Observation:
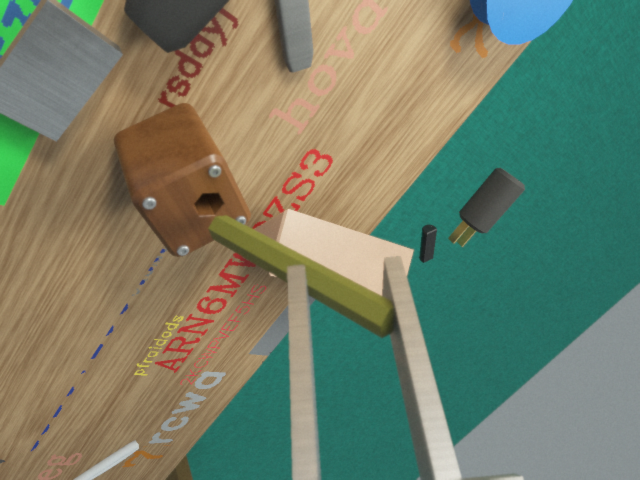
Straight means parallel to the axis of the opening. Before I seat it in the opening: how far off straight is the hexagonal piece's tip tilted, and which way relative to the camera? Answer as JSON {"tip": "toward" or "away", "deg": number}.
{"tip": "away", "deg": 5}
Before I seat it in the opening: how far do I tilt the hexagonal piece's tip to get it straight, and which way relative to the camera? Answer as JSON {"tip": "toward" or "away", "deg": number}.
{"tip": "toward", "deg": 5}
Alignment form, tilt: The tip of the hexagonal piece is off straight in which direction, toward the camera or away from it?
The tip is off straight by 5° away from the camera.
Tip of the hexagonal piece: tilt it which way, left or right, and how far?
23° to the right
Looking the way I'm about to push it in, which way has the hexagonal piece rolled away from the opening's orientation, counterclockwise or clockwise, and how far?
Clockwise, 8°.
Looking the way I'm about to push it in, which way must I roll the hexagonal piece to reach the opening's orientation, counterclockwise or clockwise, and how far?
Counterclockwise, 8°.
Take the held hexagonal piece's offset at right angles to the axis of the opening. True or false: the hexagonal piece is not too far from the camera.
False
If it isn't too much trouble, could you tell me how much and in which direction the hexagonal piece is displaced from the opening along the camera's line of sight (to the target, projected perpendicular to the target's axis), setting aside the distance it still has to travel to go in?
6.0 mm away from the camera
